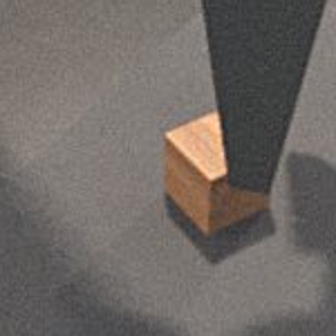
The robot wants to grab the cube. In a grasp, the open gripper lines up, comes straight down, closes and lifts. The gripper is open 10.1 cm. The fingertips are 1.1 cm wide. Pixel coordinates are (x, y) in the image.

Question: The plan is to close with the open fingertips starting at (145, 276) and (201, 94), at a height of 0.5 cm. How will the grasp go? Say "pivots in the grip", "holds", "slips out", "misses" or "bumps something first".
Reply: slips out
